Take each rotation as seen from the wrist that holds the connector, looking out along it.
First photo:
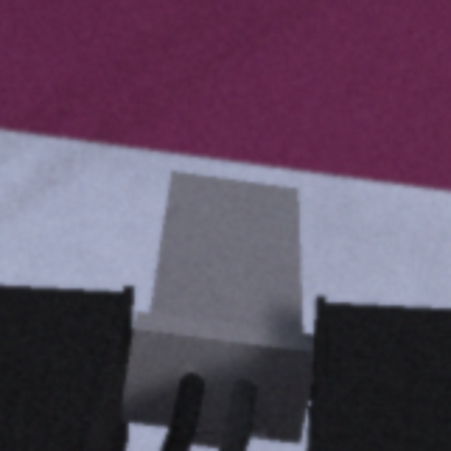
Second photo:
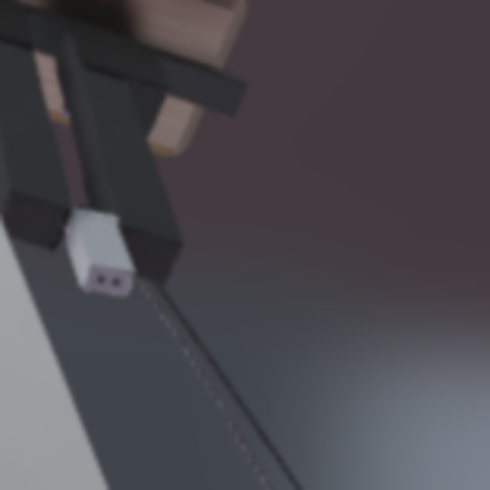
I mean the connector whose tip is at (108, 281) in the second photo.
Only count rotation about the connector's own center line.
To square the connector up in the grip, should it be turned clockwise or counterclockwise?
Counterclockwise

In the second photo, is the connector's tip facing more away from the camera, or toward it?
Toward
